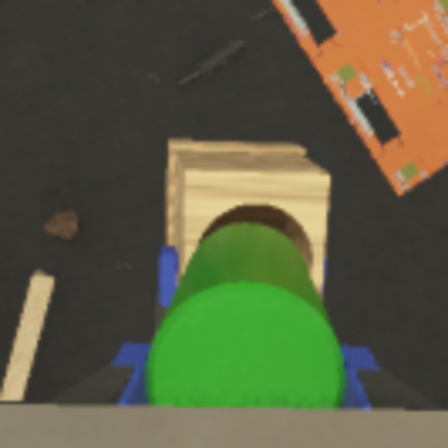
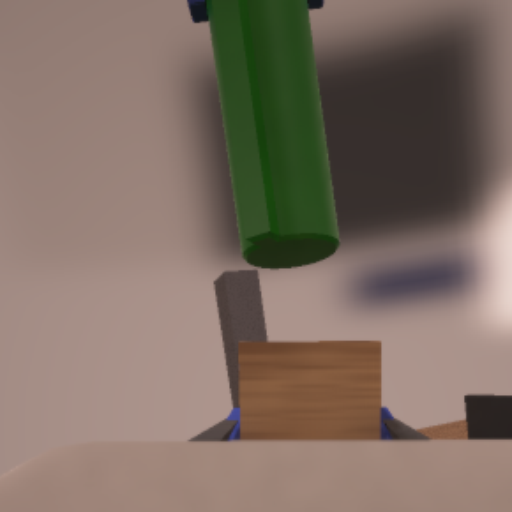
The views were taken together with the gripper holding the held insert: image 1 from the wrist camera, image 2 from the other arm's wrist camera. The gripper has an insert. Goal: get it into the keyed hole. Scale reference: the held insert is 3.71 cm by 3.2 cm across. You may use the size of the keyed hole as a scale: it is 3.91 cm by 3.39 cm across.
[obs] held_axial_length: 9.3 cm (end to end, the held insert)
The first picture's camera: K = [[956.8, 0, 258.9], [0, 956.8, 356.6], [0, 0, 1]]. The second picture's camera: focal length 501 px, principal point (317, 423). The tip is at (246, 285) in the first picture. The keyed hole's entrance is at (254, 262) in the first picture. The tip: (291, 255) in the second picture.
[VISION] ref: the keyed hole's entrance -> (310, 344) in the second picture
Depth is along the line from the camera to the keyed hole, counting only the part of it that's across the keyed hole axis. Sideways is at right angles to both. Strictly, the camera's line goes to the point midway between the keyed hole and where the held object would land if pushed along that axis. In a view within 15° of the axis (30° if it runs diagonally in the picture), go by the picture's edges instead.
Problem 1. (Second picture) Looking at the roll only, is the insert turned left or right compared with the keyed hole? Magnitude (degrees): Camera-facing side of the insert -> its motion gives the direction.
25.0° left
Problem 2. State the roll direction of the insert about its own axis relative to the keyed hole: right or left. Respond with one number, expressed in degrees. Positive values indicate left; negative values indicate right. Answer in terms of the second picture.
+25.0
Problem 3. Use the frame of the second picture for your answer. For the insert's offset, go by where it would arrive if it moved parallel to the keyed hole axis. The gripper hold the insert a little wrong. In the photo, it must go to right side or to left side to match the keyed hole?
Right side
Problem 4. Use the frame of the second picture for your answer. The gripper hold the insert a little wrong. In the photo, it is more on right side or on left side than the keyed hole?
Left side
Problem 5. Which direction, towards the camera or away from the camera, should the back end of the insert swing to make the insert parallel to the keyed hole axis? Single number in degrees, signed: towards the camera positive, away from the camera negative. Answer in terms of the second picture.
+5.1
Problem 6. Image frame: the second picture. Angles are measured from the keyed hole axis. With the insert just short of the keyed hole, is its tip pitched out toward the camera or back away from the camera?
Out toward the camera
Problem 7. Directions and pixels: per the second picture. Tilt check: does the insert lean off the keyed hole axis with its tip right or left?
right
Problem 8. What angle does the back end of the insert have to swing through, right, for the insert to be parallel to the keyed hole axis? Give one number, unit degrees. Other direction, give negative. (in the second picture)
+7.6
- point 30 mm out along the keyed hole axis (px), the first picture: (270, 290)
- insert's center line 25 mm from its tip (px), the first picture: (246, 303)
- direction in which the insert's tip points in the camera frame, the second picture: [0.14, 0.99, 0.04]
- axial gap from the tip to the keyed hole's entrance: 29 mm
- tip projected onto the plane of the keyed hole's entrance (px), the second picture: (292, 344)
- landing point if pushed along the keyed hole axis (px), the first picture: (233, 259)
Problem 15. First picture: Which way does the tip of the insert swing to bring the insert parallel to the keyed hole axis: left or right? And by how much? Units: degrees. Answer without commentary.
4.1° left
